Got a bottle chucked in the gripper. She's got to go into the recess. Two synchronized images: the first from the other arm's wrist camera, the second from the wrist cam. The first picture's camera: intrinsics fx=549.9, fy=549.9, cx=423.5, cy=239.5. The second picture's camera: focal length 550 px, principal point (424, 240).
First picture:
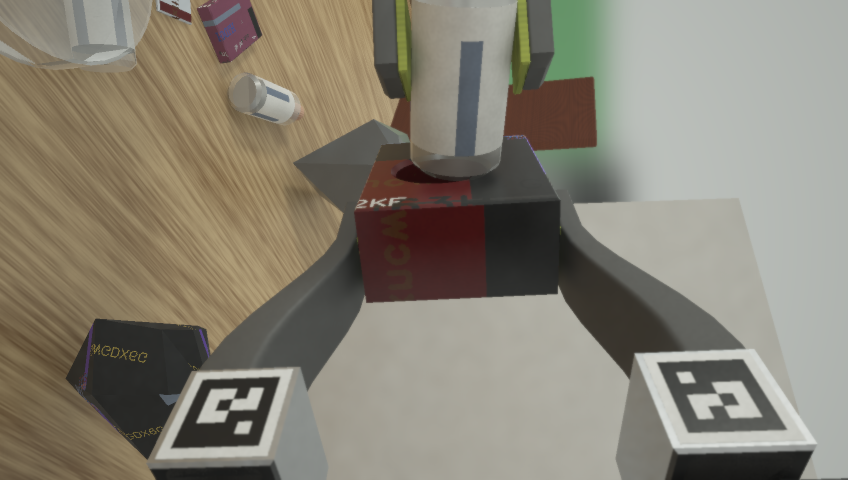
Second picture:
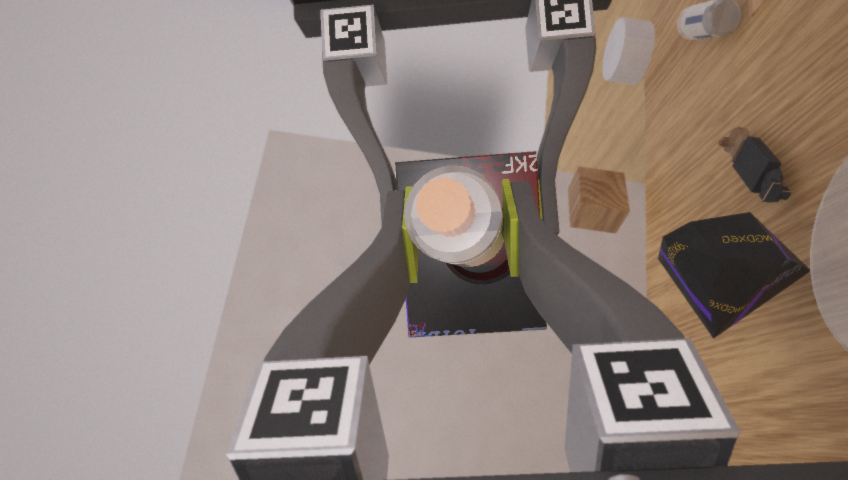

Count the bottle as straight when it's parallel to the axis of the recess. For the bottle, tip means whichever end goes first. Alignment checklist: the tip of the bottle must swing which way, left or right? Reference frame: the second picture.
left

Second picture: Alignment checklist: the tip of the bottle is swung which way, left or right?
right

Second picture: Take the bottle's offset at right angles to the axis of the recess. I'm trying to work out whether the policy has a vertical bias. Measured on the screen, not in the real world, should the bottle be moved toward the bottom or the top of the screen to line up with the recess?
Bottom

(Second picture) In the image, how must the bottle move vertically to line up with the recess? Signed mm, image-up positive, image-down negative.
-3.7 mm

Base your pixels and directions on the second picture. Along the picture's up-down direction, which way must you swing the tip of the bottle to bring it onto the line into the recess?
Upward

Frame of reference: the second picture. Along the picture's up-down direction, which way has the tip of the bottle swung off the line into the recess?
Downward

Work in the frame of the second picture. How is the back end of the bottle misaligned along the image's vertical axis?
Tilted up

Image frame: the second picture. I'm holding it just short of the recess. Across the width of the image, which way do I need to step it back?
To the right.

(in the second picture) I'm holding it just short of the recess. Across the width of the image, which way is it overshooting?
To the left.

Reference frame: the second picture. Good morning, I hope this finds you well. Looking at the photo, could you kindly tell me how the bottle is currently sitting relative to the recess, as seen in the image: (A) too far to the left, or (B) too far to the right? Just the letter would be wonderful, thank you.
A
